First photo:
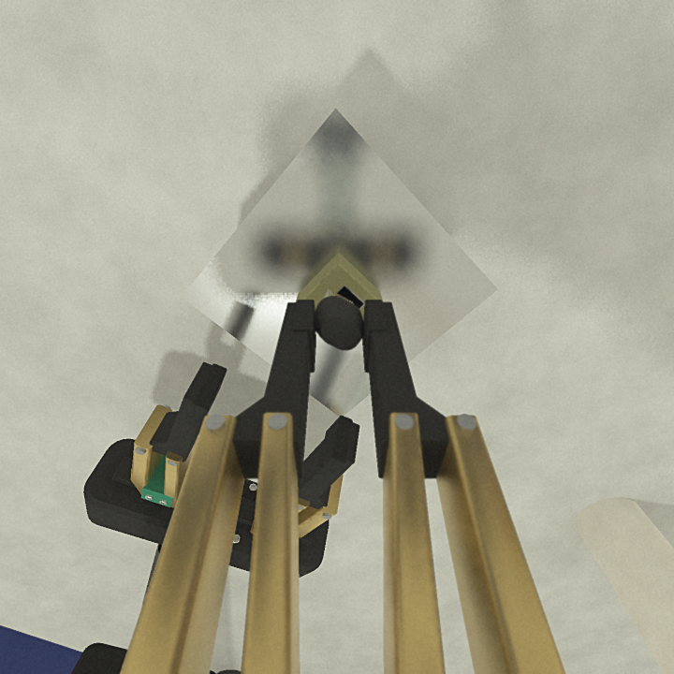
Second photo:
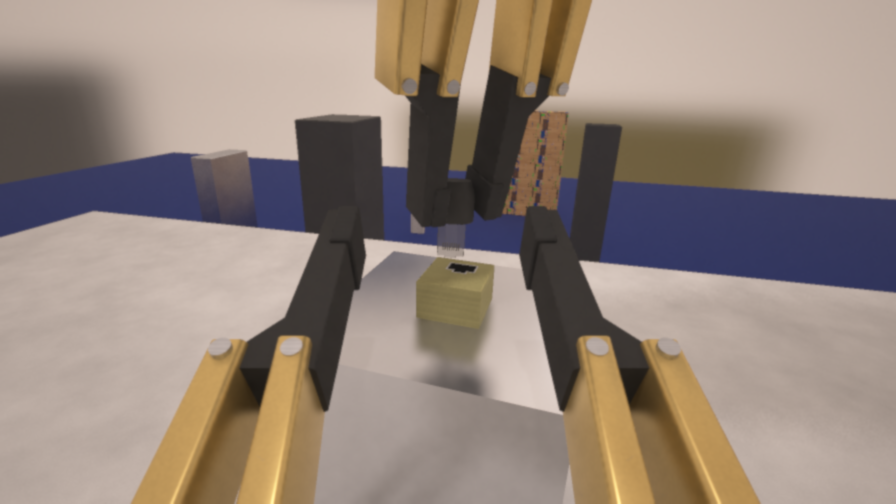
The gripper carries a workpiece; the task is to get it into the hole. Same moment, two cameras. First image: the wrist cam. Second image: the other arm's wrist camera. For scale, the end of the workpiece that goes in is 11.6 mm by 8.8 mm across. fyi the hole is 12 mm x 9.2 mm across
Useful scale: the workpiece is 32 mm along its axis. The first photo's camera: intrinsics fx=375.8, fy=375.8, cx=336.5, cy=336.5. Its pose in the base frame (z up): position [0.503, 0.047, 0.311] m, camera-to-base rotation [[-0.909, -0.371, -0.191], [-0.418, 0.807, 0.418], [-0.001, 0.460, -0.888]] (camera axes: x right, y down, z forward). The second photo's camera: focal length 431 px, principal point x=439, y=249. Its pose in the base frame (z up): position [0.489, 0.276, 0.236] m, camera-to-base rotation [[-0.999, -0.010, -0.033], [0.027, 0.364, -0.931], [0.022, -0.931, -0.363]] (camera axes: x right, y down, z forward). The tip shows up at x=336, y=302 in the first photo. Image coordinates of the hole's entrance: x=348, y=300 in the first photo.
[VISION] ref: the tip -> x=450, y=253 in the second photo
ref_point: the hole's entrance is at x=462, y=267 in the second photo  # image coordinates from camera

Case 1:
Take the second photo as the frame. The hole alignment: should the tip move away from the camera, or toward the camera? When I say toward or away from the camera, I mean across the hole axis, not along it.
away

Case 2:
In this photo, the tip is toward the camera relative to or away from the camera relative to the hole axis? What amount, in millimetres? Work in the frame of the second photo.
toward, 1 mm

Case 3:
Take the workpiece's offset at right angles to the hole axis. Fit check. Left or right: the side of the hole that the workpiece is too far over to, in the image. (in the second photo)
Left

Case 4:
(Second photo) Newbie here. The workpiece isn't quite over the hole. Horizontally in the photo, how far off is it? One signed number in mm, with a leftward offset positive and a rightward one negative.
+5 mm

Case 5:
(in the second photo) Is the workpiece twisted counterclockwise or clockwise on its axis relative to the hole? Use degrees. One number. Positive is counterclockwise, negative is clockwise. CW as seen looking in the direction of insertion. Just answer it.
15

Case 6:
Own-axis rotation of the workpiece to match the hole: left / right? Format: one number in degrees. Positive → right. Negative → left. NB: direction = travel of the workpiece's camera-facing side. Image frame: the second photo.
-15

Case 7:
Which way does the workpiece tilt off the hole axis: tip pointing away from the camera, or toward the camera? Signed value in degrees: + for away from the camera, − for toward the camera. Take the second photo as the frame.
-3

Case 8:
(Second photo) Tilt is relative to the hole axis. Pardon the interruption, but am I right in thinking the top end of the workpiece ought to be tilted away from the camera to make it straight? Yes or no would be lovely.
No
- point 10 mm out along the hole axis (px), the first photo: x=349, y=309
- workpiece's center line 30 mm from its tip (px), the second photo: x=453, y=185
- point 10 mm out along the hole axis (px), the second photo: x=463, y=246
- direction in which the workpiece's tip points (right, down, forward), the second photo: [-0.04, 0.95, 0.31]
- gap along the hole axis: 7 mm
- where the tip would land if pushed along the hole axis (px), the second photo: x=449, y=267
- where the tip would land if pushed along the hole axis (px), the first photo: x=336, y=296
